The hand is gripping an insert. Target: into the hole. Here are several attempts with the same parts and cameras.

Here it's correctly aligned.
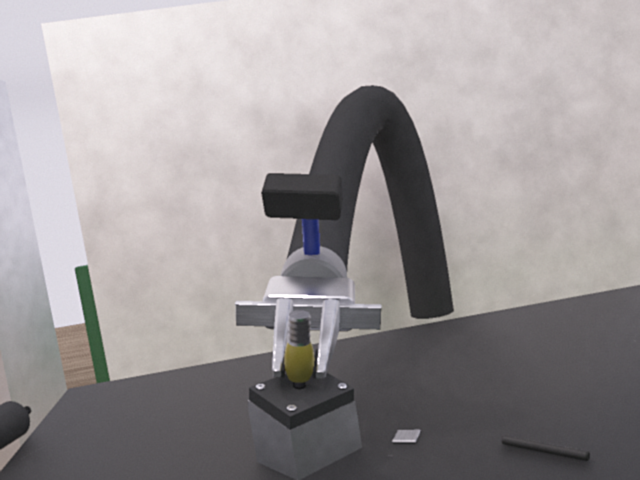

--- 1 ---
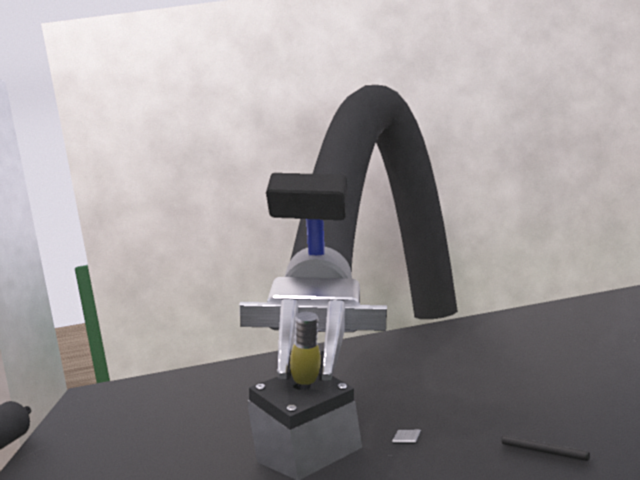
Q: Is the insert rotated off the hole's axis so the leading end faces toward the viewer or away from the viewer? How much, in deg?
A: away, 2°
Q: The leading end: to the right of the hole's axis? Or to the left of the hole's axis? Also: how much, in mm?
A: right, 3.3 mm
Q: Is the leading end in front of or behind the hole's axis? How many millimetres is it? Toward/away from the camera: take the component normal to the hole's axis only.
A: in front, 4.7 mm
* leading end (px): (304, 386)
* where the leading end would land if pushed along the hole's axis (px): (304, 389)
